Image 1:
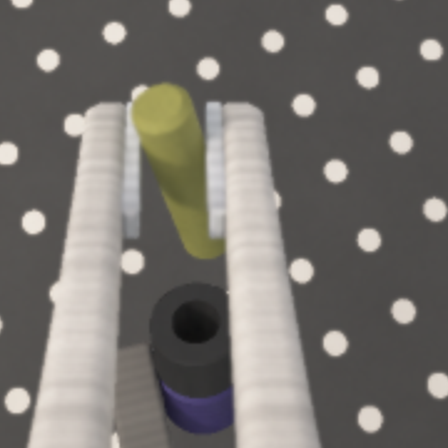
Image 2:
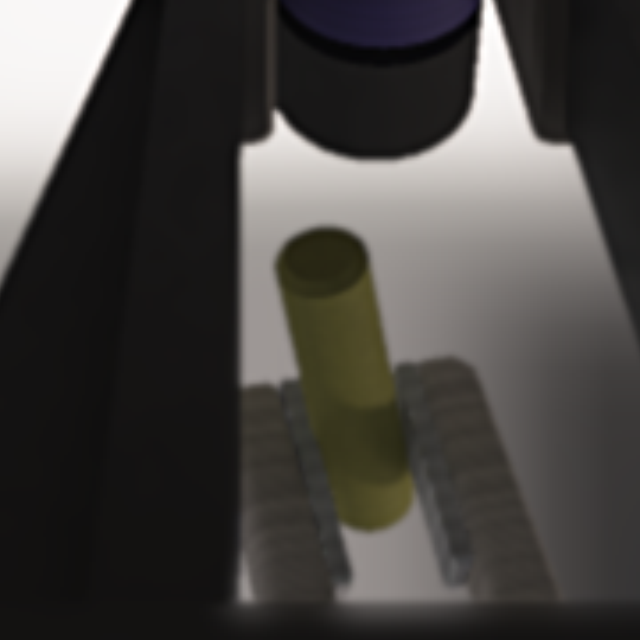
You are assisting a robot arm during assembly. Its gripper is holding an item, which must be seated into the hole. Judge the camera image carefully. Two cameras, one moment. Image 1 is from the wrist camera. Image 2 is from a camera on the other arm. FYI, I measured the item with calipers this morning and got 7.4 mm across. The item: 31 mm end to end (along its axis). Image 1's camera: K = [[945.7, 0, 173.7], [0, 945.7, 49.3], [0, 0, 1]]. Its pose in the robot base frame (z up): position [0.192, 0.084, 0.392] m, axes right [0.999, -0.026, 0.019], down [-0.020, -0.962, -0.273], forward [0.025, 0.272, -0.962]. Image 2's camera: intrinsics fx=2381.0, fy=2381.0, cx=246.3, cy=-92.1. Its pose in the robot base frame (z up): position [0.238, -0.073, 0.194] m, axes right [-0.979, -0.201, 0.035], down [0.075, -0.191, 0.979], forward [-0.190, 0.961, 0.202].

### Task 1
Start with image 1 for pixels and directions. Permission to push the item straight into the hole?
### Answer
No. Swing the item's tail end 8° to the right and 6° away from the viewer, pivoting on its leading end. Shift the item 3.2 mm to the left and 0.8 mm toward the viewer. Then push it straight in.
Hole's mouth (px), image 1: (195, 321)
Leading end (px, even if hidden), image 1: (209, 238)
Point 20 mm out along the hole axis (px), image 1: (187, 243)
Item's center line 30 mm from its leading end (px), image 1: (161, 111)
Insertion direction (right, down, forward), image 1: [0.08, 0.74, 0.67]
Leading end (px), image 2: (319, 253)
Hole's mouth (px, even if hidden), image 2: (372, 86)
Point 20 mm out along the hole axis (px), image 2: (362, 260)
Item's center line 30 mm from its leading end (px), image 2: (370, 491)
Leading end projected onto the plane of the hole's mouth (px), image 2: (325, 83)
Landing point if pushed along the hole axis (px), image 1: (216, 315)
